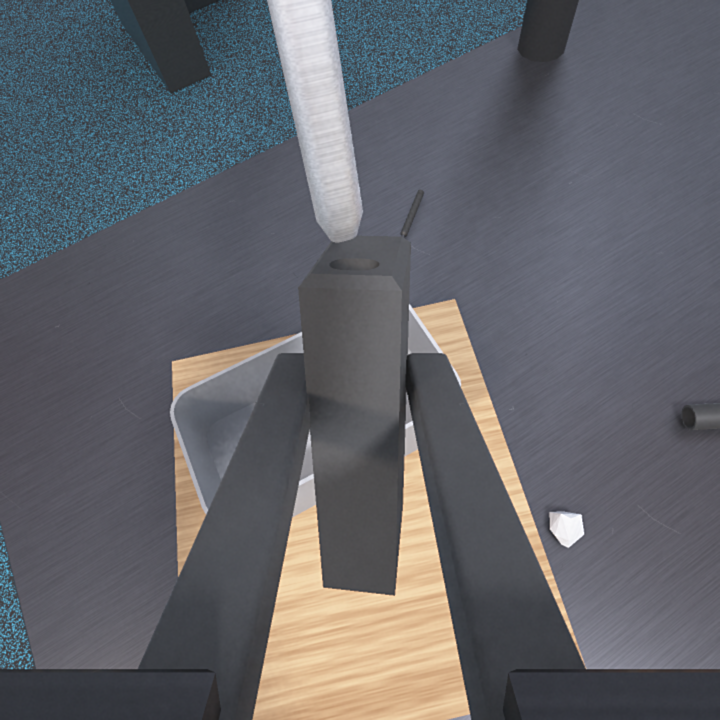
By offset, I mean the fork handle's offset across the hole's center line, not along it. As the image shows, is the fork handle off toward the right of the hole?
No

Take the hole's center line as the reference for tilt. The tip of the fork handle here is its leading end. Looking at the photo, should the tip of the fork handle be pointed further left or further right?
It should be pointed further left.

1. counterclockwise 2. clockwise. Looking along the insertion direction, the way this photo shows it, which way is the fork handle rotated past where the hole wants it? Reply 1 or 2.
1

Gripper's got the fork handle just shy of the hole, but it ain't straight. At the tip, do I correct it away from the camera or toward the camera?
Toward

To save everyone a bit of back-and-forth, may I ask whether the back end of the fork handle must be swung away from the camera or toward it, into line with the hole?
Away
